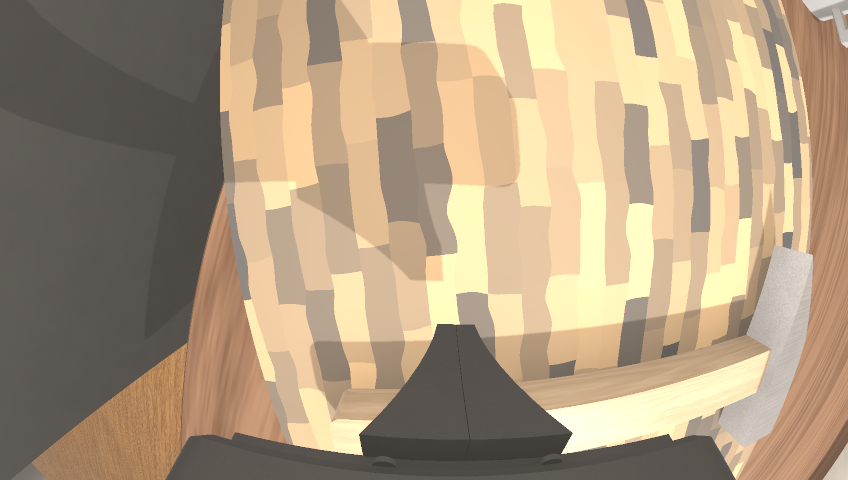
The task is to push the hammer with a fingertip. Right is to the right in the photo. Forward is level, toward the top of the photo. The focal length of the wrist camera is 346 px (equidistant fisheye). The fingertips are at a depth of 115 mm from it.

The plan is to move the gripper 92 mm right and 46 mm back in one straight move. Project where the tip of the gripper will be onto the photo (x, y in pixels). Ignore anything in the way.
(649, 411)

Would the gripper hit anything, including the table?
Yes

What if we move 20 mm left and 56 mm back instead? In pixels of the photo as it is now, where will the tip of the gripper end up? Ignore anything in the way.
(401, 452)
